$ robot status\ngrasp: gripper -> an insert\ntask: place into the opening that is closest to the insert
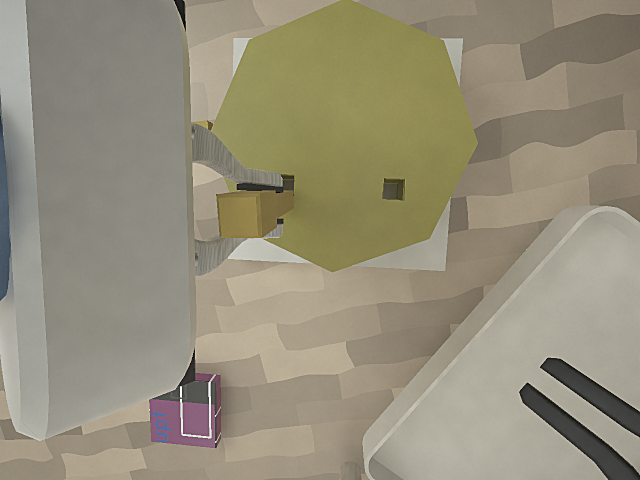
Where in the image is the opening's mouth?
[283, 184]
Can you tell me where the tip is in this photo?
[284, 199]
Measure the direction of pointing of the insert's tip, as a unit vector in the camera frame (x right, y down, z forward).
[0.09, -0.21, 0.97]
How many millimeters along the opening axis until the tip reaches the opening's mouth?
Can't tell exactly when looking along the axis: about 0 to 5 mm. A look from the side would help.
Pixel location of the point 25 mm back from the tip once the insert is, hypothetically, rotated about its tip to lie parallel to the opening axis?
[275, 195]
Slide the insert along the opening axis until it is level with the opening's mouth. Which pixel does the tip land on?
[285, 199]
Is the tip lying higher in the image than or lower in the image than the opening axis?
lower
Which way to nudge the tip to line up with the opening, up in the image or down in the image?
up
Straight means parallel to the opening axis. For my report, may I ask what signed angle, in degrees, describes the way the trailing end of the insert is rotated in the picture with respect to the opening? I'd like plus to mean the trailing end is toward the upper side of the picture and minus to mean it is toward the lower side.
-8°
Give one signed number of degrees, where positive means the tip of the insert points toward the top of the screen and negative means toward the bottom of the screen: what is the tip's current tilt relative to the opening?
8
